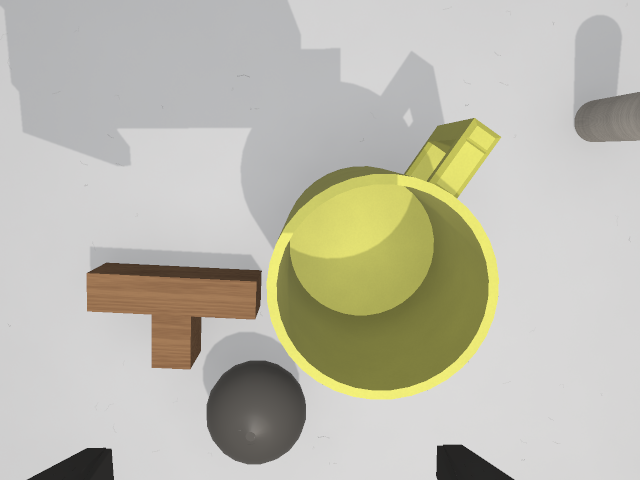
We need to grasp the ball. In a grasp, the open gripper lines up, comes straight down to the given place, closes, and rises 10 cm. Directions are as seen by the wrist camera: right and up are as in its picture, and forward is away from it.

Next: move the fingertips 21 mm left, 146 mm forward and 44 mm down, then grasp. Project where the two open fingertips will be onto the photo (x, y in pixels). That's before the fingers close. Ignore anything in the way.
(183, 431) and (329, 430)

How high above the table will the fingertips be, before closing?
29 mm

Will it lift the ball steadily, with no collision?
Yes
